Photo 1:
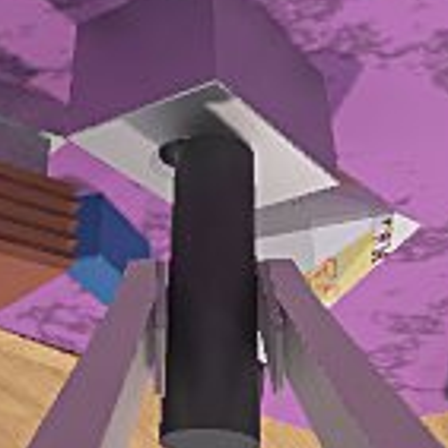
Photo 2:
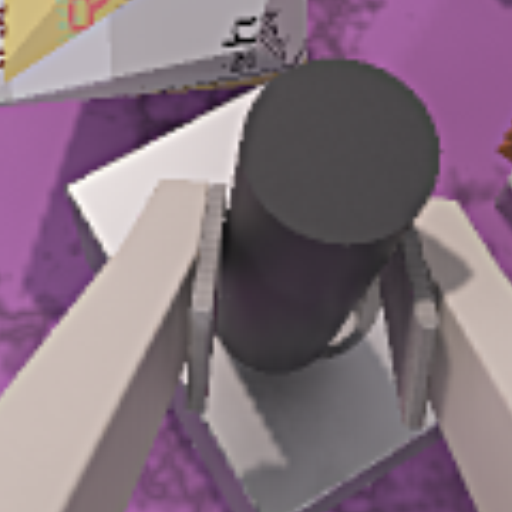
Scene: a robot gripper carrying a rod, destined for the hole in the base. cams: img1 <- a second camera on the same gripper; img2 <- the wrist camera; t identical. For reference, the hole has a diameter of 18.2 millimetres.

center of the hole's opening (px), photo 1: x=197, y=161
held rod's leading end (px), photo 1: x=214, y=155
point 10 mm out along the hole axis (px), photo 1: x=198, y=203
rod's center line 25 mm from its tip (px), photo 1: x=212, y=266
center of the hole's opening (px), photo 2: x=303, y=283
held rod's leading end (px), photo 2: x=275, y=308
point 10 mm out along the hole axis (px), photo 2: x=309, y=258
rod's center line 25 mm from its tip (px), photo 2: x=297, y=253
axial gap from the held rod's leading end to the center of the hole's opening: 1 mm
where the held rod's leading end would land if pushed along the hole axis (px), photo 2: x=275, y=310
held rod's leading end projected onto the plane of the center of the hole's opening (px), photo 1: x=214, y=152
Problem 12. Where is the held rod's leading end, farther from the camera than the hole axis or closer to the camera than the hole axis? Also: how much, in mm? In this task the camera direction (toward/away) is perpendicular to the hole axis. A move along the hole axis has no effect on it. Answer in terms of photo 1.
4 mm closer
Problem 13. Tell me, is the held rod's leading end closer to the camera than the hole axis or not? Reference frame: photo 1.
yes
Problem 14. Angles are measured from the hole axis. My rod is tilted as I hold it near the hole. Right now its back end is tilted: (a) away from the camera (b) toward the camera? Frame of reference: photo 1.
b
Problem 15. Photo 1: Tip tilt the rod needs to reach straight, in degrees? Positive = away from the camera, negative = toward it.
-3°
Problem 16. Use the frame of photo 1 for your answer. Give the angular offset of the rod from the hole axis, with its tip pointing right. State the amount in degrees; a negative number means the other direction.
3
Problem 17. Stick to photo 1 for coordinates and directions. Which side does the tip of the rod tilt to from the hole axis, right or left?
right
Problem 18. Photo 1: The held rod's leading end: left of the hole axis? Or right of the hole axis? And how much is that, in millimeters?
4 mm right
